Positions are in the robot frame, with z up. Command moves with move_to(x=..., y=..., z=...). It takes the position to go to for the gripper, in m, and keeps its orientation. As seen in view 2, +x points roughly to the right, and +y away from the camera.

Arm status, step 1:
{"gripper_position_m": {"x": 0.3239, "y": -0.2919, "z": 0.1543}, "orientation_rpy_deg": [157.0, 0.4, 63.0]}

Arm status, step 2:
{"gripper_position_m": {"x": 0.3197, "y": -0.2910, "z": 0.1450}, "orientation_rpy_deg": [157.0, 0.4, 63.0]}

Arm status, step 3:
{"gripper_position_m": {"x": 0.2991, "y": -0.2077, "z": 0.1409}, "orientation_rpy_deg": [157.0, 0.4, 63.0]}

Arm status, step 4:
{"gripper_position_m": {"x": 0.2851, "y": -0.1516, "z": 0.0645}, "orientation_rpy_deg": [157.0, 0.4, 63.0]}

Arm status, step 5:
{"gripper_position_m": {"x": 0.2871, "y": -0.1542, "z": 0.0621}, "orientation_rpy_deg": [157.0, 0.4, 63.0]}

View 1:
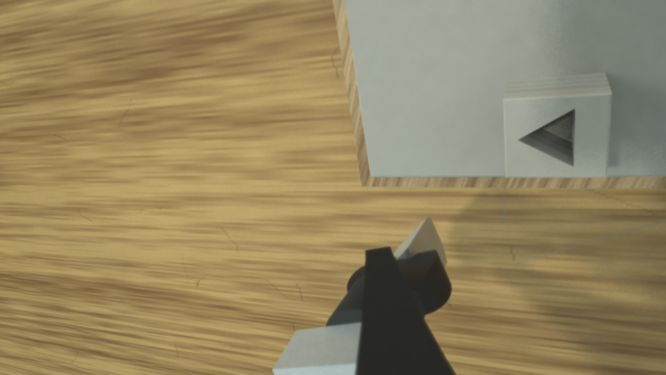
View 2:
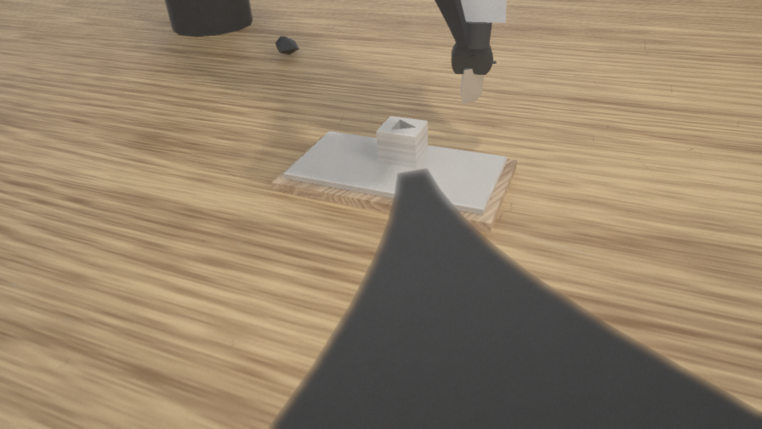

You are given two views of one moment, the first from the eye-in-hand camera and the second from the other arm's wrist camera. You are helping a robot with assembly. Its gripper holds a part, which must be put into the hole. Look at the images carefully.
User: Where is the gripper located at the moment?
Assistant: {"x": 0.2871, "y": -0.1542, "z": 0.0621}
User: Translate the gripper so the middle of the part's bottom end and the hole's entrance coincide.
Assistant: move_to(x=0.2552, y=-0.1595, z=0.0545)
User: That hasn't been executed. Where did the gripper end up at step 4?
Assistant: {"x": 0.2851, "y": -0.1516, "z": 0.0645}
